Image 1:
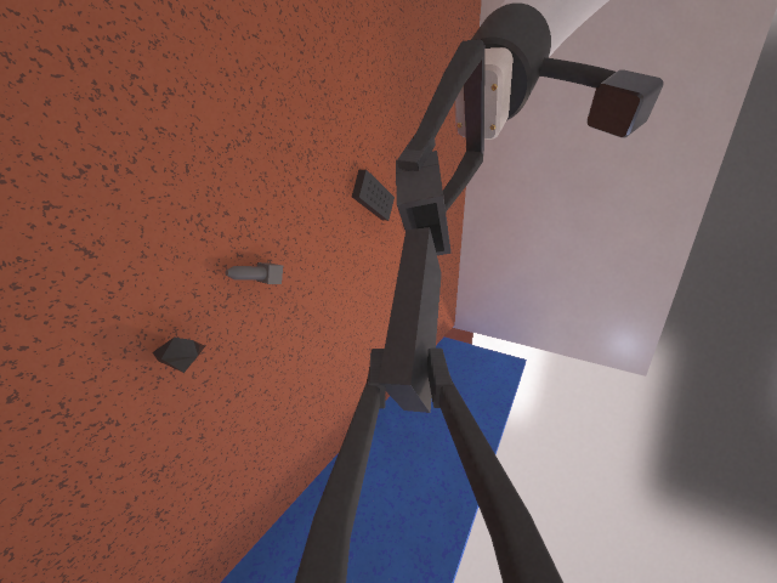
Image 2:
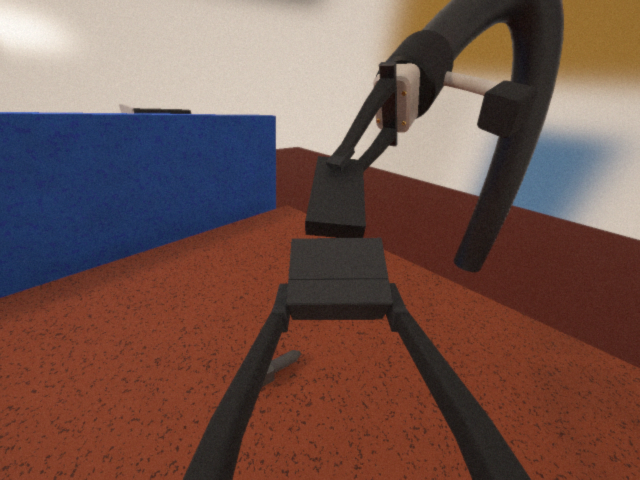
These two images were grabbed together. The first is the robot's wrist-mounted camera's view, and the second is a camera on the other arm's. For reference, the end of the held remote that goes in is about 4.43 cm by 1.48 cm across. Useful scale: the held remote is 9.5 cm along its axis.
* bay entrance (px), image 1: x=426, y=231
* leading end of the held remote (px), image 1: x=424, y=253
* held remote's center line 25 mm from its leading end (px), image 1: x=421, y=283
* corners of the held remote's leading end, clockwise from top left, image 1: x=405, y=229, x=429, y=227, x=441, y=273, x=421, y=274
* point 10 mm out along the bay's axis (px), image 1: x=427, y=242
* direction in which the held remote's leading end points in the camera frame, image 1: [0.16, -0.82, 0.55]
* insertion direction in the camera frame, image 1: [0.00, -0.86, 0.51]
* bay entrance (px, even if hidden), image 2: x=335, y=249
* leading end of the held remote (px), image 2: x=334, y=230
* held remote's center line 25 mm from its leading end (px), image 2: x=336, y=209
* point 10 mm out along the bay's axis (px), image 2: x=335, y=238
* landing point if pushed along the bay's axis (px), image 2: x=335, y=251
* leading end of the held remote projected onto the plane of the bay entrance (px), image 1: x=423, y=232
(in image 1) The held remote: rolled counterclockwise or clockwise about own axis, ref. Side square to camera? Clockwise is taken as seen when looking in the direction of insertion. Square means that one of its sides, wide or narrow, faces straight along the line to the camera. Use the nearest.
counterclockwise
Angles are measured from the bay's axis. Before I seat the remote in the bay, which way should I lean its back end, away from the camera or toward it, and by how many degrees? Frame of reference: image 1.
Away from the camera, by 5 degrees.
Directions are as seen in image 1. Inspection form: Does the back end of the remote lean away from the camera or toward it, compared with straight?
The back end leans 5° toward the camera.
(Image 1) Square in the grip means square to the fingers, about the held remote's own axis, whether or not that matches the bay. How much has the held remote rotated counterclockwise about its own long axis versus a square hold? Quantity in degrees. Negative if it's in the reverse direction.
17
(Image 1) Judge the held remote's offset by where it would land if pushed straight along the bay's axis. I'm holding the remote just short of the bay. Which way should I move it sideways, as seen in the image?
Right.
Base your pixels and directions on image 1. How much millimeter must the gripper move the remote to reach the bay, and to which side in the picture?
2 mm to the right
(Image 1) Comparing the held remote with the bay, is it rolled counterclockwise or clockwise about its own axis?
counterclockwise
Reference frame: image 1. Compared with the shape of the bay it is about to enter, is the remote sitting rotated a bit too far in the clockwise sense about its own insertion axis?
No
